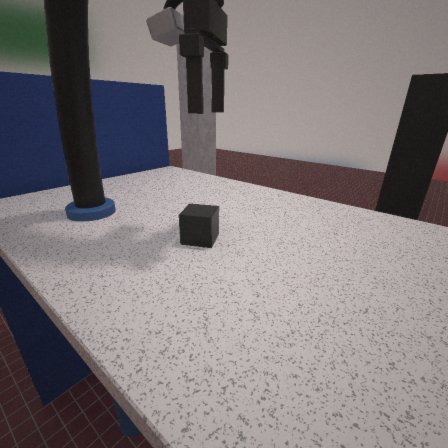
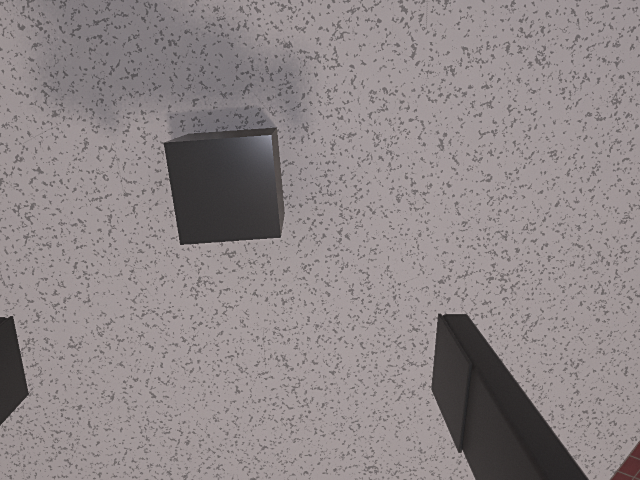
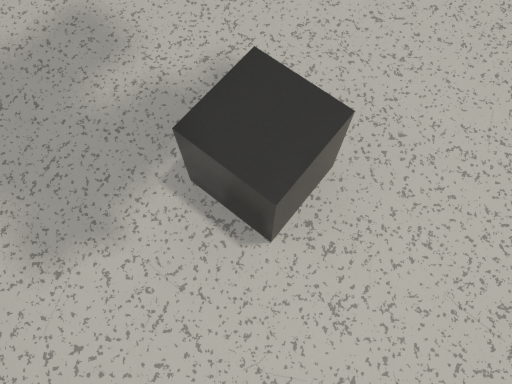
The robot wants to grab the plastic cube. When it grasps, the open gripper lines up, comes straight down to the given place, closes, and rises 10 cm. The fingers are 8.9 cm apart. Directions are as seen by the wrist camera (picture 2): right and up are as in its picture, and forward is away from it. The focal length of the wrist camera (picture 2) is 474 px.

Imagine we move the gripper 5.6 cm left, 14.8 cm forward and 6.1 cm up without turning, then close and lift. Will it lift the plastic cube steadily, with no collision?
No

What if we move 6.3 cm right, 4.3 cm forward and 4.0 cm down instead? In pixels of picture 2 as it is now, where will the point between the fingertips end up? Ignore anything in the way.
[461, 450]

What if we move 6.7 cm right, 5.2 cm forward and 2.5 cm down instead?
[467, 391]

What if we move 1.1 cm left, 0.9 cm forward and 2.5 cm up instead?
[190, 237]

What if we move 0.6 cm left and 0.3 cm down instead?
[203, 368]

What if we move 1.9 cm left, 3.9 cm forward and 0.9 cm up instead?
[192, 294]

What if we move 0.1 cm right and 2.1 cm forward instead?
[248, 334]

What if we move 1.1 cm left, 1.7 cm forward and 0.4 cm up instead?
[198, 323]
